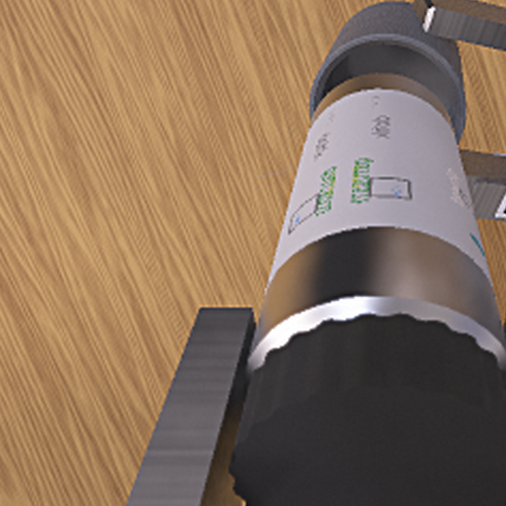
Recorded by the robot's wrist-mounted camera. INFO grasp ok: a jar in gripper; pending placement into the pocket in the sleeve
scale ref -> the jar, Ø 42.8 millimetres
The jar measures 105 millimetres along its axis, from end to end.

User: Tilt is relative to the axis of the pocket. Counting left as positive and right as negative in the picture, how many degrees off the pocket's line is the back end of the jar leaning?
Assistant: -5°

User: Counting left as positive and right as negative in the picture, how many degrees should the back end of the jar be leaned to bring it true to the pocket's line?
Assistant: 5°

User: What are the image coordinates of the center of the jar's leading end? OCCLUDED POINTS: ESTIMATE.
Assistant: [381, 141]

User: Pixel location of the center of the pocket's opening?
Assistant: [387, 115]

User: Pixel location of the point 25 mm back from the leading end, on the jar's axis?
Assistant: [381, 184]

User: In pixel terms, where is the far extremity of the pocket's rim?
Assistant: [375, 173]

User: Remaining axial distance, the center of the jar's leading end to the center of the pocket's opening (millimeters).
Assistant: 21.0 mm

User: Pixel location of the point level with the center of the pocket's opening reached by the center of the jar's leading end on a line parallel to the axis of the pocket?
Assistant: [386, 113]
